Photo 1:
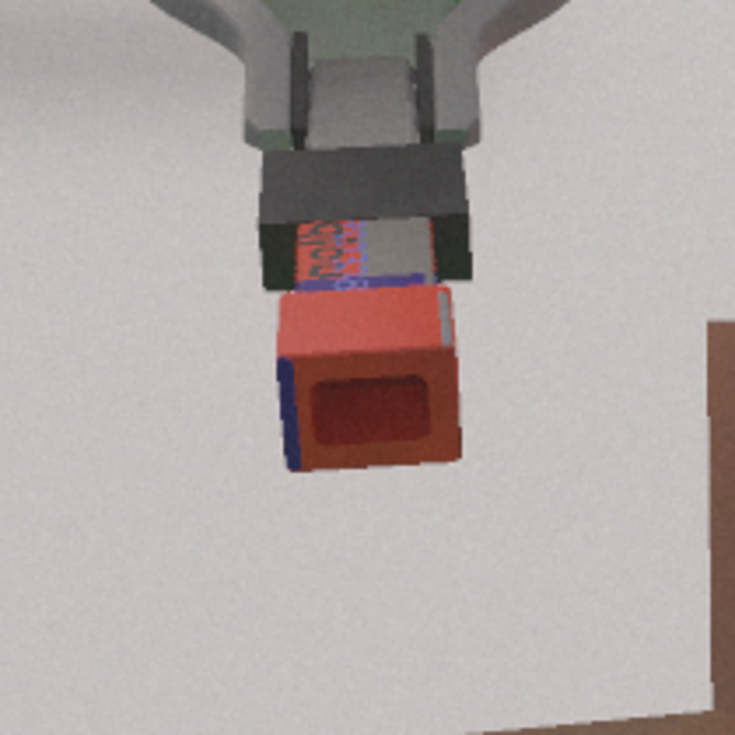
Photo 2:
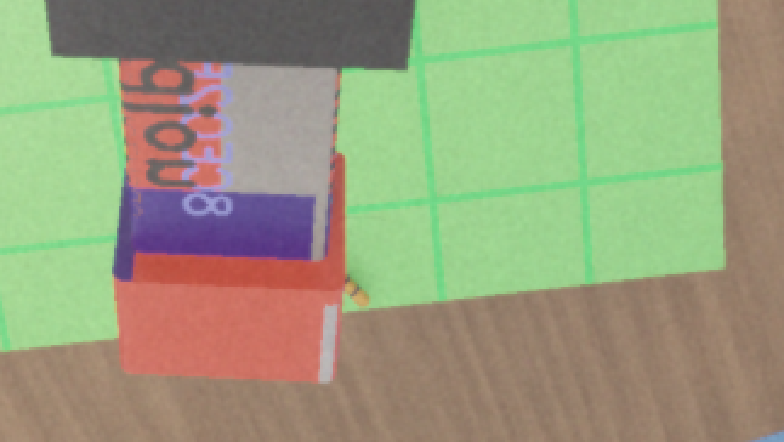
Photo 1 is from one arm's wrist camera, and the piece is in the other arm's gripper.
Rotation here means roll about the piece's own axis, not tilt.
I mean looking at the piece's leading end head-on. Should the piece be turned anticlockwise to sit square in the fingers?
no

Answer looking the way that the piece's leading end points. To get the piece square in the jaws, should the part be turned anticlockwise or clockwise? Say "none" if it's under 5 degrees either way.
none

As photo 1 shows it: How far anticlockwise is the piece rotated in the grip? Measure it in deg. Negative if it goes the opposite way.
+3
